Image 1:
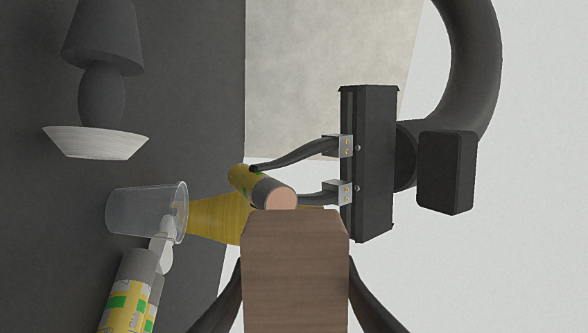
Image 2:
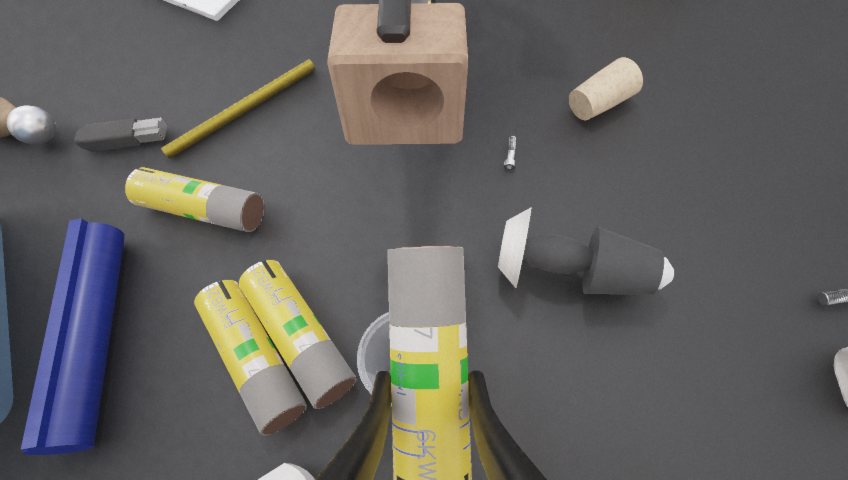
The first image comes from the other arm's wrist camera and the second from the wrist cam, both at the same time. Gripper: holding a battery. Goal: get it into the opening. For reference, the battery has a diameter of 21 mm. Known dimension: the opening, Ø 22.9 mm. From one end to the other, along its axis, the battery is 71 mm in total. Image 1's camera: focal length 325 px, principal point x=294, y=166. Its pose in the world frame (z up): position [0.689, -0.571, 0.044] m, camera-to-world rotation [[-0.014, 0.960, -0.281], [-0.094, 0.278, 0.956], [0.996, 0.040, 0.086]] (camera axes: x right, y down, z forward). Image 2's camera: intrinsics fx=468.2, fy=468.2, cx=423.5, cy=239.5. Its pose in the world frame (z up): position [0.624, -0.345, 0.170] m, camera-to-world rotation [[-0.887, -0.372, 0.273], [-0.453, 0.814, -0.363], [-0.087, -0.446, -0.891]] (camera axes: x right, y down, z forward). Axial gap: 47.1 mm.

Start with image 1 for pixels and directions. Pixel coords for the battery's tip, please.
x=281, y=203
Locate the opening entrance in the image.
x=300, y=249
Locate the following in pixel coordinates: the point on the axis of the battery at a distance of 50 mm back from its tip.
x=250, y=182
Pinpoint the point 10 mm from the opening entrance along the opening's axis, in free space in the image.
x=299, y=239
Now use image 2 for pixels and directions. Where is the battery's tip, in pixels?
x=425, y=248
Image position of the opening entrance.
x=407, y=102
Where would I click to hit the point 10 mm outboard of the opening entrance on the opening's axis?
x=406, y=125
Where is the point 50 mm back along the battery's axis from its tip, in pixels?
x=431, y=433
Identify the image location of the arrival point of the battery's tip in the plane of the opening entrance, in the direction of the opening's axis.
x=425, y=123
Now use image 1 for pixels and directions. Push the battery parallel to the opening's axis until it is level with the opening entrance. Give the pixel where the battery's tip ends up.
x=278, y=237
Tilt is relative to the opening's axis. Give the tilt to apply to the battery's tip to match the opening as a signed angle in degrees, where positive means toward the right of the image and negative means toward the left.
-28°
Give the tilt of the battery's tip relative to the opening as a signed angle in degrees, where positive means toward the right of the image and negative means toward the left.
+28°
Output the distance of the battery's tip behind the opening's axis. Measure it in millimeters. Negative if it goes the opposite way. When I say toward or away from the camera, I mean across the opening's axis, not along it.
-5.1
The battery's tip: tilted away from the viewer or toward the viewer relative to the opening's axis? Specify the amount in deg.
0 deg
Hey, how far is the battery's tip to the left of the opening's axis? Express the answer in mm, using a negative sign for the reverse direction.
9.3
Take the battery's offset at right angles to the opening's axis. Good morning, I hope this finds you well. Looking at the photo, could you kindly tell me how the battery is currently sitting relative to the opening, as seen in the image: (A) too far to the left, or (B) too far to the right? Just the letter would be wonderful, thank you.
A
